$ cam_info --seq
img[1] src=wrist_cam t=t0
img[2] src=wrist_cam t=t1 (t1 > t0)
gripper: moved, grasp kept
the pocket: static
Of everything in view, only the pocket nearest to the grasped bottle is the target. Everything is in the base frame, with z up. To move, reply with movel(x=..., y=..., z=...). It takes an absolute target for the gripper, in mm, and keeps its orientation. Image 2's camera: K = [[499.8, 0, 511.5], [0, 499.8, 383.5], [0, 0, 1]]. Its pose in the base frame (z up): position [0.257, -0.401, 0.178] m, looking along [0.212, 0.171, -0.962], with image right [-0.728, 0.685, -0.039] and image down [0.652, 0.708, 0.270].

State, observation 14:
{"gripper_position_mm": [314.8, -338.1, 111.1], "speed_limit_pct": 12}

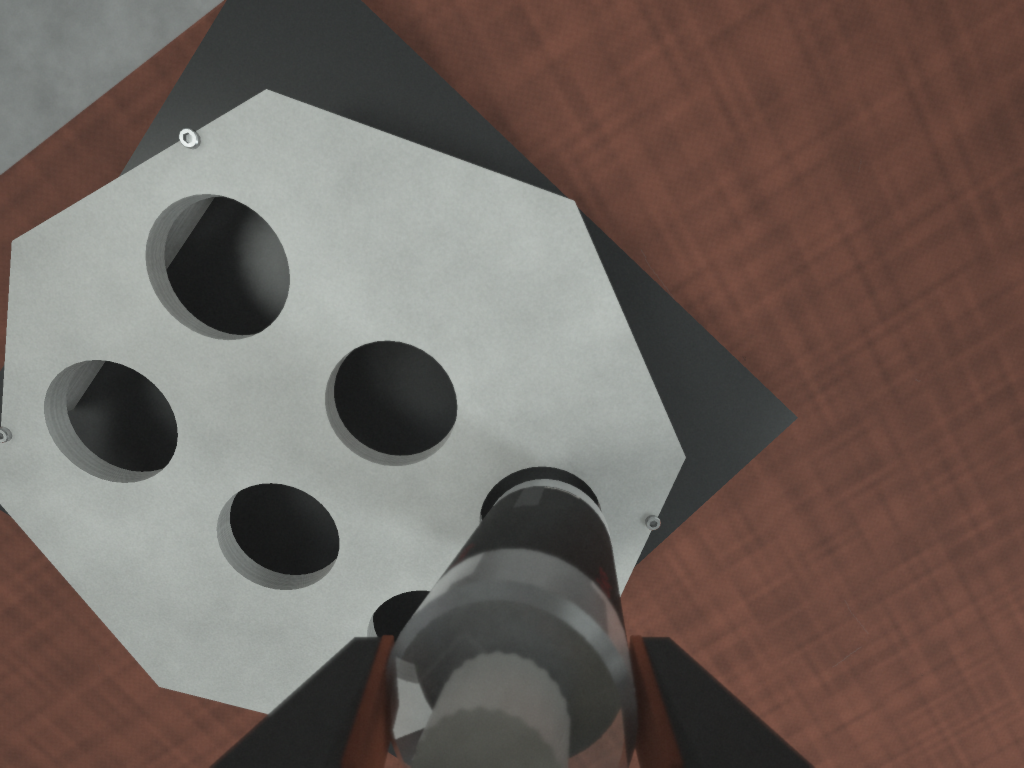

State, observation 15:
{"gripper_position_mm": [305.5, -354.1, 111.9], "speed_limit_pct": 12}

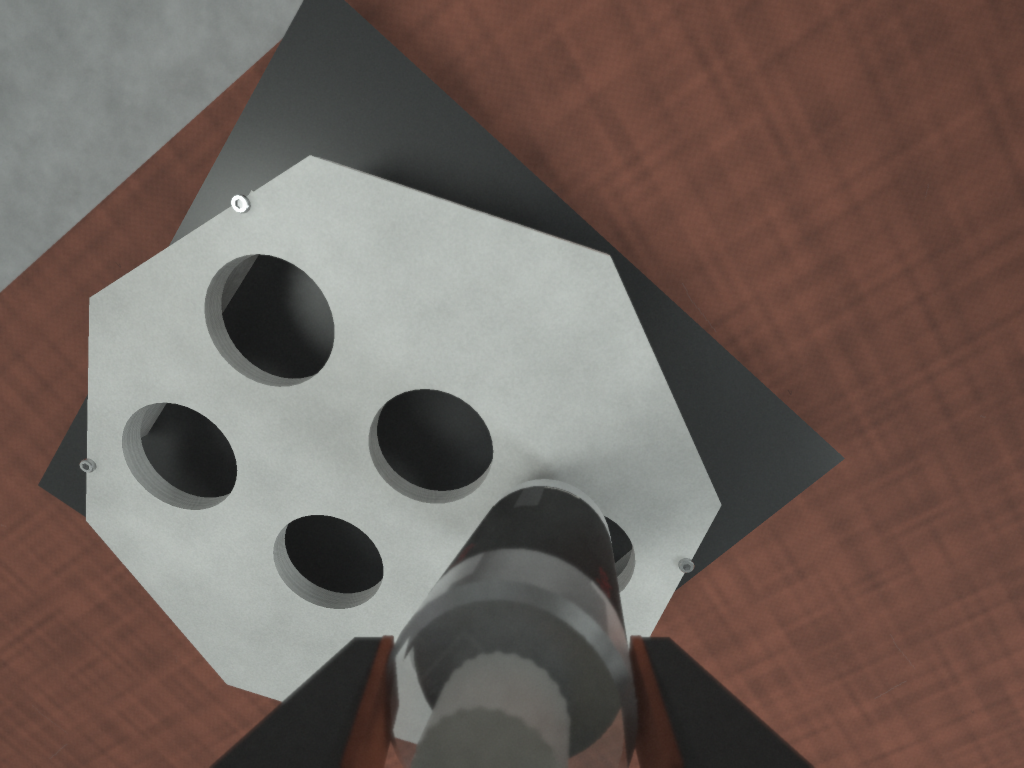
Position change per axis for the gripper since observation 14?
[-9.3, -16.0, 0.8]

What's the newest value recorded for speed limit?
12%

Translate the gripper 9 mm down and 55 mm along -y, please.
movel(x=305.5, y=-409.1, z=102.9)
